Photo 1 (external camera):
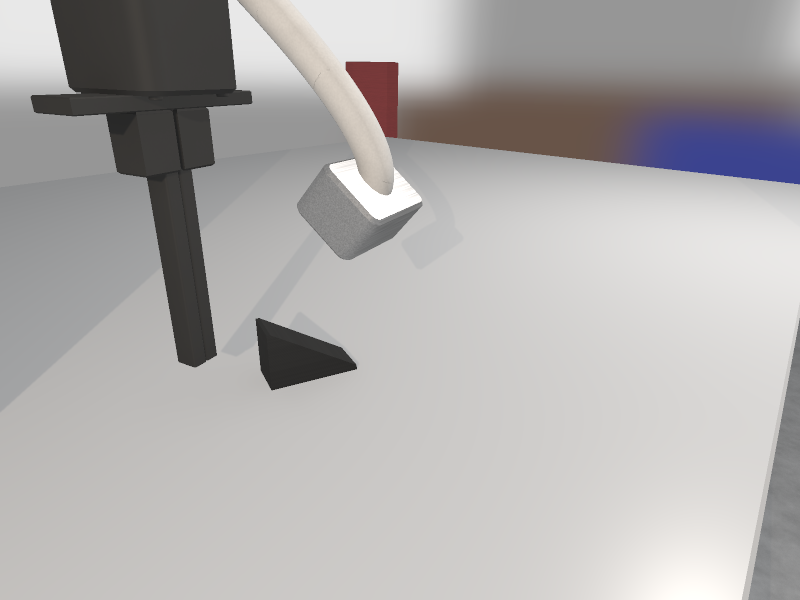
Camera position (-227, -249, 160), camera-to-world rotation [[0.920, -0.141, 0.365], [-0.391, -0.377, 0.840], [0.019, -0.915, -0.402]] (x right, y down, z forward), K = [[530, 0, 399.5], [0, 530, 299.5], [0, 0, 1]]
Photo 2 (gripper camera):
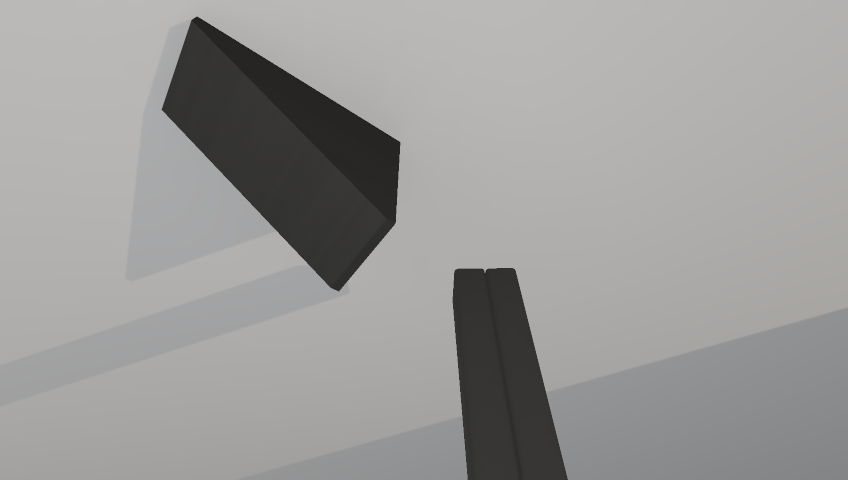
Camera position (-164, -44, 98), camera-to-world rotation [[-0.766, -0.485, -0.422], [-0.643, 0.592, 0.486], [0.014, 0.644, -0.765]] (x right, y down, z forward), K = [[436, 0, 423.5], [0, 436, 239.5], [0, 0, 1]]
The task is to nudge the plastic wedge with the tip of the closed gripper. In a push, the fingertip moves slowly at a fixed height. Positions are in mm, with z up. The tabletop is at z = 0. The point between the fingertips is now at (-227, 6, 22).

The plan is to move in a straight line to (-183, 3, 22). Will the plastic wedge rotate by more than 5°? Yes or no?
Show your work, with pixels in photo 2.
The push goes from (483, 286) to (340, 181).
In photo 2, it goes mostly left.
The center of mass is at (305, 162). Projected to the push's height, it's at (294, 189).
The push's line passes above the center of mass.
Pushing left, above the center of mass, turns it counterclockwise.
Answer: Yes
